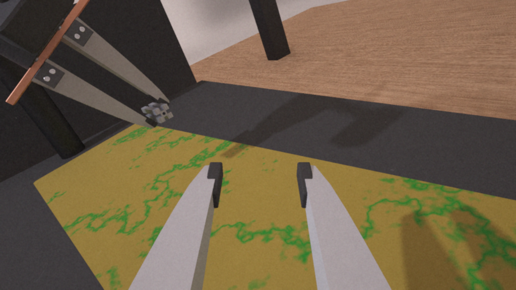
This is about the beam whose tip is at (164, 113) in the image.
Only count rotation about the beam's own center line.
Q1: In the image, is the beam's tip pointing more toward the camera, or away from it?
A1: Toward
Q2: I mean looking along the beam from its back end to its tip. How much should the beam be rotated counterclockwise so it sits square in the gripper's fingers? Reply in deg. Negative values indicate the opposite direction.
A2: -30
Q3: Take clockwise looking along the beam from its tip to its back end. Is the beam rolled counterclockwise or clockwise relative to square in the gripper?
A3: Clockwise
